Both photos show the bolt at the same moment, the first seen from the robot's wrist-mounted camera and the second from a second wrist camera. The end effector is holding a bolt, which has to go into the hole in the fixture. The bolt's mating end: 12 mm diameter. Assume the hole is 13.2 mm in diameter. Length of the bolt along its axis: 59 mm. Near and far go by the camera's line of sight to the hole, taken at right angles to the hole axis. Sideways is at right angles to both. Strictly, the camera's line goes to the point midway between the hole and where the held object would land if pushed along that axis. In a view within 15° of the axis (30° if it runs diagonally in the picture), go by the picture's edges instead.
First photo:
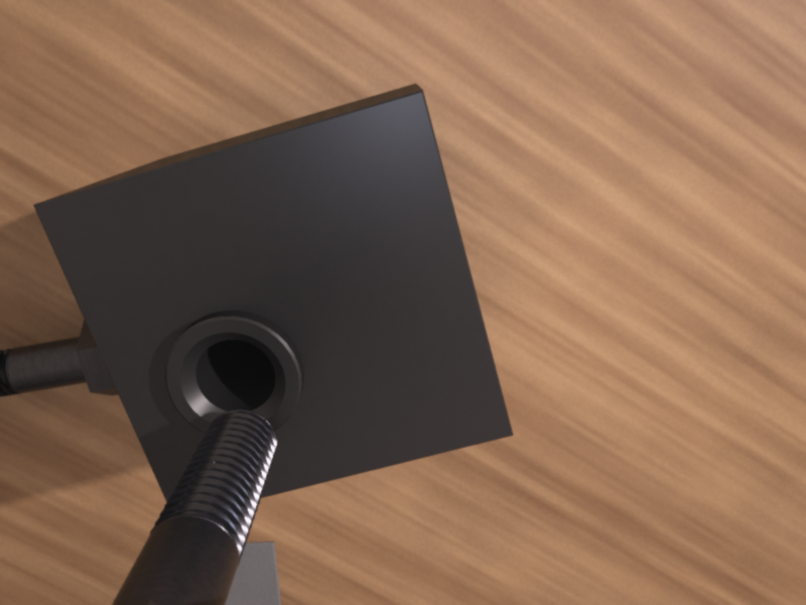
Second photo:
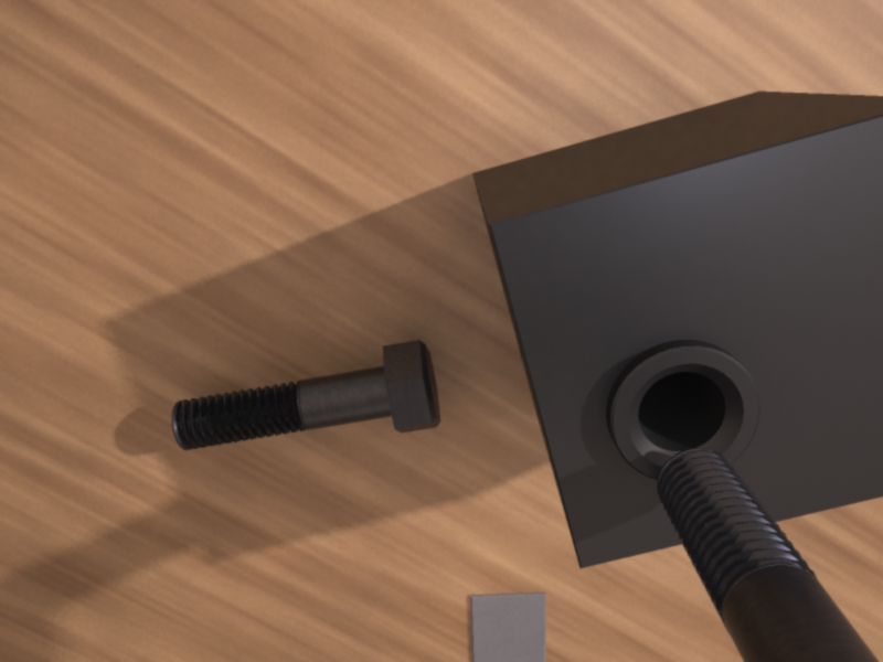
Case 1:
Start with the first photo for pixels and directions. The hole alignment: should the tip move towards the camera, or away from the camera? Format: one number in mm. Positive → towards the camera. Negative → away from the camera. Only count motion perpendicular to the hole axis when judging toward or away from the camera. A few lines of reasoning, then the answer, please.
The first photo: tip at (242, 439), hole at (232, 381)
The second photo: tip at (694, 481), hole at (685, 417)
Let g be the gap along the axis, d the offset away from the first photo's camera, and s the offset to the right in the first photo
s ≈ 5.5 mm
In the first photo it looks 7.6 mm out along the axis: 0.46 g + 0.89 d - 0.04 s = 7.6
In the second photo it looks -4.4 mm across the axis (right is positive): -0.9 d + 0.43 s = -4.4
Solving: g = 2.5 mm, d = 7.5 mm
Answer: 7.5
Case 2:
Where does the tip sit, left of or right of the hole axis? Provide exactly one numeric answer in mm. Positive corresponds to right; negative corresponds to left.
5.5
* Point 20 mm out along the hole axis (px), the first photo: (199, 442)
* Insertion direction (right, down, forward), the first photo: [0.00, -0.32, 0.95]
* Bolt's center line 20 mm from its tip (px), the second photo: (743, 559)
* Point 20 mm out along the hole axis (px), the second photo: (733, 484)
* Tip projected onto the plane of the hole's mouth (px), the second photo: (689, 473)
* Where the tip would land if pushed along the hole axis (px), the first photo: (245, 432)
